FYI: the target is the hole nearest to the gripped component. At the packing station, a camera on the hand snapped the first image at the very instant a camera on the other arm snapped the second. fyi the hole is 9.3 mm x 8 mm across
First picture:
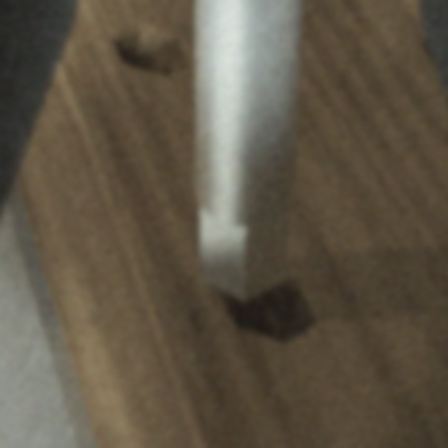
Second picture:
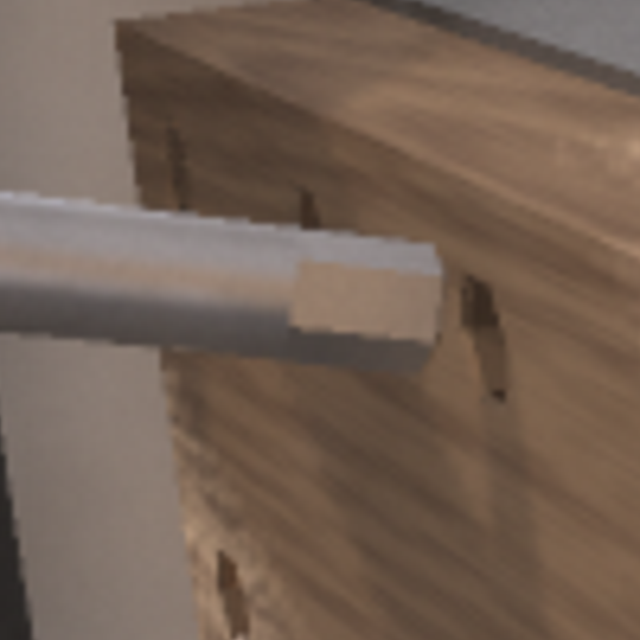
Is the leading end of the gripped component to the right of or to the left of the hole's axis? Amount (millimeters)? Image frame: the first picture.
3.4 mm left
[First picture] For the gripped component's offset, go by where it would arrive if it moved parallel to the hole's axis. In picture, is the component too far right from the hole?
No
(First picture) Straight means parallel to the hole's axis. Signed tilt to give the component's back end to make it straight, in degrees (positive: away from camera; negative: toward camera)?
+14°
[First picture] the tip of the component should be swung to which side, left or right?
left
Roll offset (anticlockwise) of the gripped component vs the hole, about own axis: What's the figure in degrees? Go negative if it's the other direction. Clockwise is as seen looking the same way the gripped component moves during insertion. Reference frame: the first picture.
-18
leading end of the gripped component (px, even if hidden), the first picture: [244, 264]
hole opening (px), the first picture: [271, 303]
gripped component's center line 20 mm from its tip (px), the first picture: [247, 105]
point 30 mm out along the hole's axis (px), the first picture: [355, 28]
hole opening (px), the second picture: [484, 343]
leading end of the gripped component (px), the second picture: [433, 311]
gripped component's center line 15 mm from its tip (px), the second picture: [203, 285]
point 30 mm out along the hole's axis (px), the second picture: [28, 427]
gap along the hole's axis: 3.6 mm
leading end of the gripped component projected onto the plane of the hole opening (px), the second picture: [485, 302]
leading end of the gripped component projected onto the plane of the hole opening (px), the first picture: [235, 295]
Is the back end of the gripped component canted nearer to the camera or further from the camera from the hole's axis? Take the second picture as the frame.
further
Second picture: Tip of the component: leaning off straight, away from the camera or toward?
Toward
